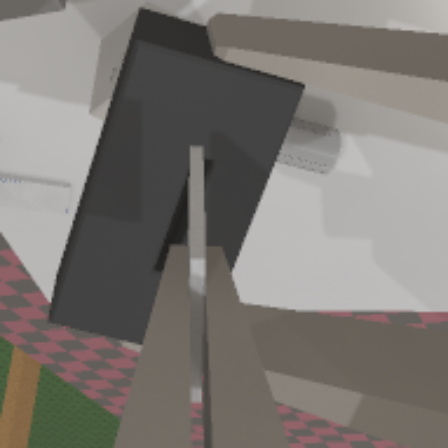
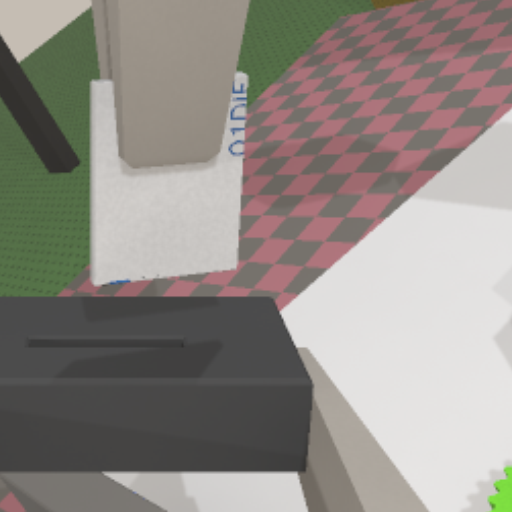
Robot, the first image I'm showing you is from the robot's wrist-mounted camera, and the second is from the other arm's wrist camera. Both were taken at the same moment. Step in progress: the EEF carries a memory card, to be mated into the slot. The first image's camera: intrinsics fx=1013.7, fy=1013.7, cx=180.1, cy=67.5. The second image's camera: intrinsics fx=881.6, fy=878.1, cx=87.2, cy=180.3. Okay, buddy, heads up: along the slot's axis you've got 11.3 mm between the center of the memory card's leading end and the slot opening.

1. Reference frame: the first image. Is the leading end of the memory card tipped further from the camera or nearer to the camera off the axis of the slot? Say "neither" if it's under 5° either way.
neither
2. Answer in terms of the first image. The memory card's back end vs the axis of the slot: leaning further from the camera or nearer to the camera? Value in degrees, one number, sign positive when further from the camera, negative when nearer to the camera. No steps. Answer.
0
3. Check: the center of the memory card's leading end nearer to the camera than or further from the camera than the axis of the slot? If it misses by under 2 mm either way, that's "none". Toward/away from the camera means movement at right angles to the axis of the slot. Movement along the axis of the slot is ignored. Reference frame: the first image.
nearer
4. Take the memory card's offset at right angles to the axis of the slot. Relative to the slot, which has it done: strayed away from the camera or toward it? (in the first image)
toward
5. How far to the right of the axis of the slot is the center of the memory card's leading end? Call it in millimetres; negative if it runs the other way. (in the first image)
+2.2
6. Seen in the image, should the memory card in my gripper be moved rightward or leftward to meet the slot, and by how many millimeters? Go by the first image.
Leftward, 2.2 mm
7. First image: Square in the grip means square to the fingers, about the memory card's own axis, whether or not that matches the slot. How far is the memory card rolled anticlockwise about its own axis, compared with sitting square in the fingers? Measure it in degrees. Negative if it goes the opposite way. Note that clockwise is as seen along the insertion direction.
0
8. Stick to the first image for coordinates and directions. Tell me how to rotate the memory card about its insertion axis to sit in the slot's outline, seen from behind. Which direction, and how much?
Clockwise, 16 degrees
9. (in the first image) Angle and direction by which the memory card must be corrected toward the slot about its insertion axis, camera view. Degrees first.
16° clockwise
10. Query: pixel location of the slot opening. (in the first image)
(181, 218)
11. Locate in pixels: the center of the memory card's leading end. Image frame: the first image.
(195, 209)
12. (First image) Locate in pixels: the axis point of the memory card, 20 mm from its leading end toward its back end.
(195, 281)
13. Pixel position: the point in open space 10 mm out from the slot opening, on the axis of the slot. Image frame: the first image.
(181, 250)
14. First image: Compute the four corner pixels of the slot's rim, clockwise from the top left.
(194, 157), (211, 162), (170, 276), (153, 272)
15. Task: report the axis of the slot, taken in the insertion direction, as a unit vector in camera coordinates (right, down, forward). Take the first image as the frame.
[0.00, -0.41, 0.91]
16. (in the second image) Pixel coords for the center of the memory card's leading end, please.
(164, 275)
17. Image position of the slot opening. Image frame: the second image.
(106, 341)
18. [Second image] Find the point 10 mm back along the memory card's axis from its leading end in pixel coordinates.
(166, 216)
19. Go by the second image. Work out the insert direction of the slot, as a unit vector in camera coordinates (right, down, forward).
[0.00, 0.95, 0.30]
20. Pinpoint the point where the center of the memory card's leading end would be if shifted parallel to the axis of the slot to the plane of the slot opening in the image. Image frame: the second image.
(162, 339)
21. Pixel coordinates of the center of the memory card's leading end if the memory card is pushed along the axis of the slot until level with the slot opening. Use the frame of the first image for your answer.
(194, 175)
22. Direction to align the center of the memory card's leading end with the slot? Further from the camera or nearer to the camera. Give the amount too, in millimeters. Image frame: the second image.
1.1 mm nearer
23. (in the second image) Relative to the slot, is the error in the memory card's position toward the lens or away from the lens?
Away from the lens
